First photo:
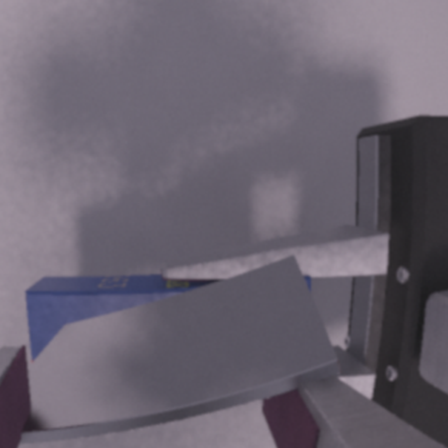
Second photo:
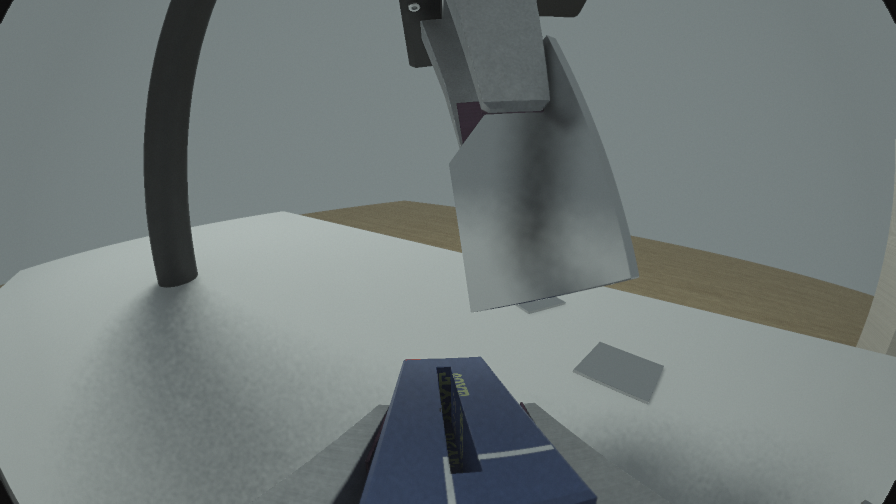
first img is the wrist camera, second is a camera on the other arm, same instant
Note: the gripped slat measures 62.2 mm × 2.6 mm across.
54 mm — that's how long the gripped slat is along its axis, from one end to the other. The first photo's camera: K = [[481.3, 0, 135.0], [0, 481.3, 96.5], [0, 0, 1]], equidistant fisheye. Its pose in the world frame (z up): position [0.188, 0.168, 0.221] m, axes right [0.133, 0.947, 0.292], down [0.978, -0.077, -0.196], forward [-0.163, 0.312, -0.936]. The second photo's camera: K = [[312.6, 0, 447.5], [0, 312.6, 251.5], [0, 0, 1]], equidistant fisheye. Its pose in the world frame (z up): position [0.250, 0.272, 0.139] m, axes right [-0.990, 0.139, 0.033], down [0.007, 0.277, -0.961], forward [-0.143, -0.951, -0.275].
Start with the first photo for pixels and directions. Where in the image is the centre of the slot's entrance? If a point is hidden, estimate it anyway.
(174, 338)
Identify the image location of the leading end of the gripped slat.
(176, 299)
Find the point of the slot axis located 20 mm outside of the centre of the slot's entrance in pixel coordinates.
(173, 363)
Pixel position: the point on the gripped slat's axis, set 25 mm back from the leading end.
(161, 343)
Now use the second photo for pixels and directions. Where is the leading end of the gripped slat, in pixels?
(529, 302)
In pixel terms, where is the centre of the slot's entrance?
(450, 399)
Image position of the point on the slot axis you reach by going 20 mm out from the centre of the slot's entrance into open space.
(448, 319)
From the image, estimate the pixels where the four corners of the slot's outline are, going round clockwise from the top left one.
(436, 366), (450, 366), (482, 470), (450, 473)
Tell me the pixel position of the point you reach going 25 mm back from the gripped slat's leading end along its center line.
(511, 203)
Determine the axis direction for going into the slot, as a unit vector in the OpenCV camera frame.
[0.02, 0.99, -0.11]
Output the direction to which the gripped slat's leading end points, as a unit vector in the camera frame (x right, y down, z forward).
[0.13, 0.97, -0.21]
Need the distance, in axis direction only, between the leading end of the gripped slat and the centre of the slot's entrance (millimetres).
23.4
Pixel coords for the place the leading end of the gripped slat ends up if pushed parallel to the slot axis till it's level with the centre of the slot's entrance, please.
(528, 395)
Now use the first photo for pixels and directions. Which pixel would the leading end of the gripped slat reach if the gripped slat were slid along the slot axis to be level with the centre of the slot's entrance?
(176, 279)
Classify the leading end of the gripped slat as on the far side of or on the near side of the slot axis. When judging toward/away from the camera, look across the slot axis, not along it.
Near side
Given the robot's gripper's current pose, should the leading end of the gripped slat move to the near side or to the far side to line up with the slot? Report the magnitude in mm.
19.2 mm to the far side
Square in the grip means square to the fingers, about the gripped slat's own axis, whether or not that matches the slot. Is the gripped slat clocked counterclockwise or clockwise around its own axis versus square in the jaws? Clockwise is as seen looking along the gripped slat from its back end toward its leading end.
Counterclockwise
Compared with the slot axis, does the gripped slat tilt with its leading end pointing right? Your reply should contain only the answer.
Yes
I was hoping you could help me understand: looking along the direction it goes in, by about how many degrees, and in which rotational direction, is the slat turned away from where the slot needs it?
16.9° counterclockwise
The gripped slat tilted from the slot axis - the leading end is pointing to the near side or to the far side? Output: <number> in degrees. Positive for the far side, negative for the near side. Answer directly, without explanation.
-6.5
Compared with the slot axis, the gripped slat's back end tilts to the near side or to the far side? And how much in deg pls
6.5° to the far side
